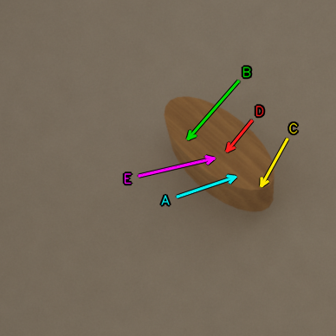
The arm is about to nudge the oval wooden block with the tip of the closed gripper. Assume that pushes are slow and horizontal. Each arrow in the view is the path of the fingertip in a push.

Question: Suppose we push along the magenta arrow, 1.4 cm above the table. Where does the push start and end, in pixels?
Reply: From [139, 175] to [213, 158]

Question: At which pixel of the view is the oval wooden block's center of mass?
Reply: [219, 153]

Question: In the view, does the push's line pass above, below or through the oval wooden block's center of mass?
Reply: Through it

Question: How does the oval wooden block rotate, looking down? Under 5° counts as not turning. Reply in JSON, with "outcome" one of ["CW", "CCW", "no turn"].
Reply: {"outcome": "no turn"}
